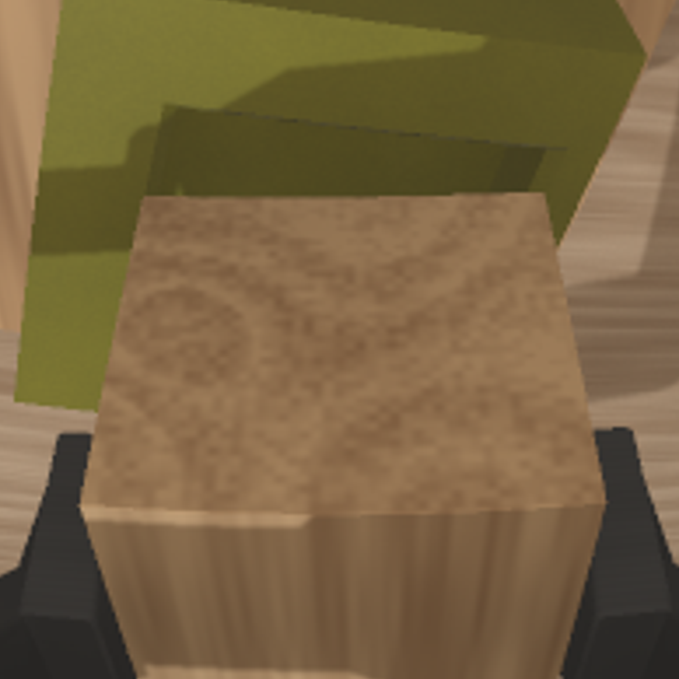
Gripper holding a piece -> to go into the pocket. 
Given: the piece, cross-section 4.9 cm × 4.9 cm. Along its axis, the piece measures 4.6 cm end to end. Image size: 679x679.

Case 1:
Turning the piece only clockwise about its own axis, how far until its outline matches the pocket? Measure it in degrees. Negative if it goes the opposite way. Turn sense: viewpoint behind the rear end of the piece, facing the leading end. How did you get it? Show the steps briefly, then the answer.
Across its leading end, its midline runs from (164, 329) to (528, 325)
Matched to the pocket, that would run from (165, 298) to (518, 356)
So it's rolled about 15° counterclockwise
=> 15
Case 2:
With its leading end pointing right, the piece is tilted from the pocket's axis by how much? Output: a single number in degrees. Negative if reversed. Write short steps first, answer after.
Leading end at (346, 331)
30 mm back along its center line: (346, 513)
If it were straight, that would be at (376, 517)
The difference has a component of 29.4 px left
At about 8.63 px/mm, that's 29.4 / 8.63 = 3.4 mm
Its rear end leans asin(3.4 / 30) = 7° that way, so its leading end points right
=> 7
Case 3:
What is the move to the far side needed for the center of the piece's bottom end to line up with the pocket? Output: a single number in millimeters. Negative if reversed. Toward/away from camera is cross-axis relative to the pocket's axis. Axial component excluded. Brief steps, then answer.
Leading end at (346, 331), pocket at (325, 272)
Gap along the axis ≈ 14.2 mm
Pushed straight in, it lands at (334, 257)
Its miss has a component of 13.9 px to the near side
Scale that way ≈ 4.64 px/mm
Offset = 13.9 / 4.64 = 3.0 mm
=> 3.0
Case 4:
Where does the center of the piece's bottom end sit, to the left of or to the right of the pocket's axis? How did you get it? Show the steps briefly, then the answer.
Leading end at (346, 331), pocket at (325, 272)
Gap along the axis ≈ 14.2 mm
Pushed straight in, it lands at (334, 257)
Its miss has a component of 10.8 px right
Scale that way ≈ 6.97 px/mm
Offset = 10.8 / 6.97 = 1.5 mm
=> right
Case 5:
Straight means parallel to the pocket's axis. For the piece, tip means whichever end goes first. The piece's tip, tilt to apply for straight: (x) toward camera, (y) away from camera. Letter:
x
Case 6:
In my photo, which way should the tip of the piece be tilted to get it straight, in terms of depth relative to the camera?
Toward the camera
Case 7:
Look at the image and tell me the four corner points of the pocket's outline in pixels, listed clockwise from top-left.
(176, 116), (550, 157), (442, 388), (125, 364)
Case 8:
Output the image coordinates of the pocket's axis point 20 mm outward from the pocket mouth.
(341, 379)
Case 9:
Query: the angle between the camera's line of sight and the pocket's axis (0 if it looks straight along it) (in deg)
47°
